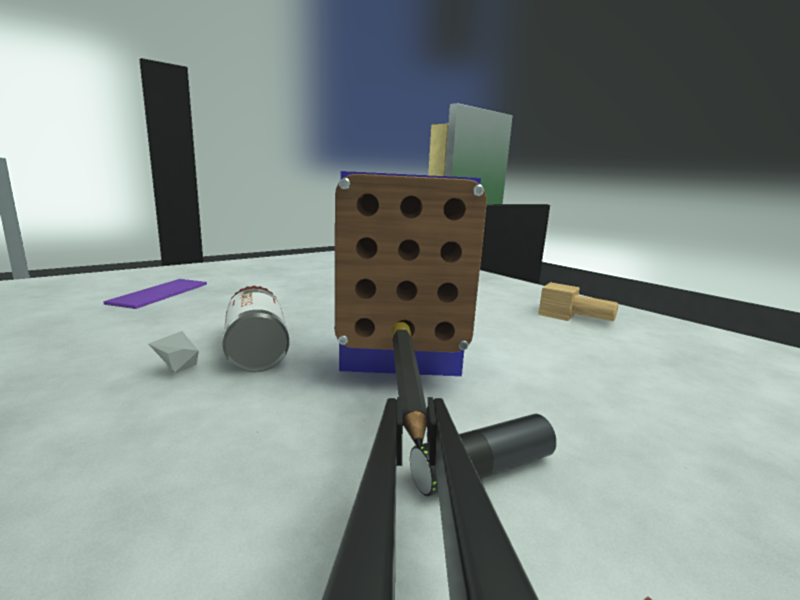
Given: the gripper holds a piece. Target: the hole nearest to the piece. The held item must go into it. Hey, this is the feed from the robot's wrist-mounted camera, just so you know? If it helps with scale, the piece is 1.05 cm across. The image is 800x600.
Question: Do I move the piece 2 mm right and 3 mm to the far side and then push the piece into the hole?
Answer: No. Tilt the piece's rear end 3° left, pivoting on its leading end. Then make that move, and guide it straight in.
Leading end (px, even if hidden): [400, 330]
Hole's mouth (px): [404, 329]
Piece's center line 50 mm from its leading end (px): [406, 369]
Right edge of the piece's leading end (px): [407, 330]
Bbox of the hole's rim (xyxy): [394, 319, 415, 339]
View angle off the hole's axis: 20°
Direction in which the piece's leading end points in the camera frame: [-0.06, -0.29, 0.96]
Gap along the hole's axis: 10 mm
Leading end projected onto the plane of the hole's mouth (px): [400, 324]
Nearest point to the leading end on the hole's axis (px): [404, 335]
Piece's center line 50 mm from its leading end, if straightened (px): [400, 368]
